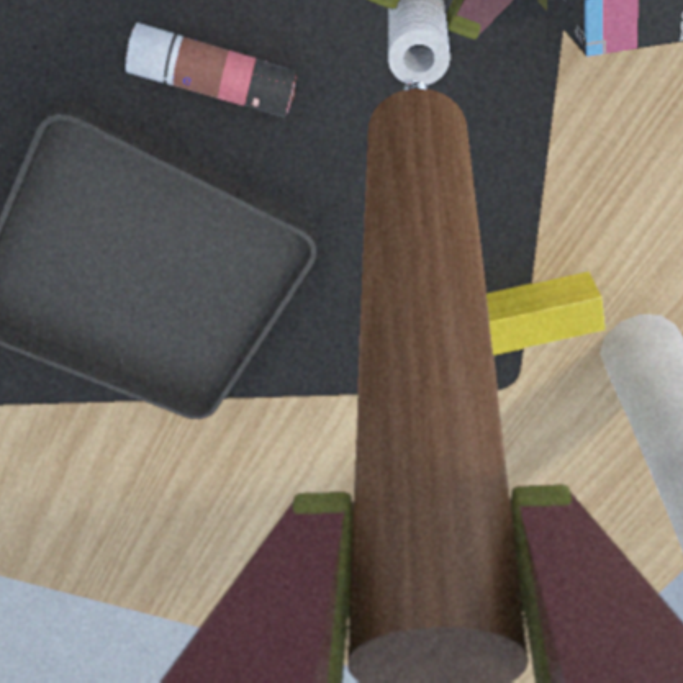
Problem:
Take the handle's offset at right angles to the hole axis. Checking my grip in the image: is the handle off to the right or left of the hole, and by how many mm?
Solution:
Left, 1.0 mm
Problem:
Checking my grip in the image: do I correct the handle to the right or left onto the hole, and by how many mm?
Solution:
Right, 1.0 mm
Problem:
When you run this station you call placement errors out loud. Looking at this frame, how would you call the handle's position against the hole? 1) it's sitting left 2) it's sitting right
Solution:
1
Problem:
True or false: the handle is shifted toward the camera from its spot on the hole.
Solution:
False
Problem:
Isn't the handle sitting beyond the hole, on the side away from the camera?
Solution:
Yes
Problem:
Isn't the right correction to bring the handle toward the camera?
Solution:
Yes
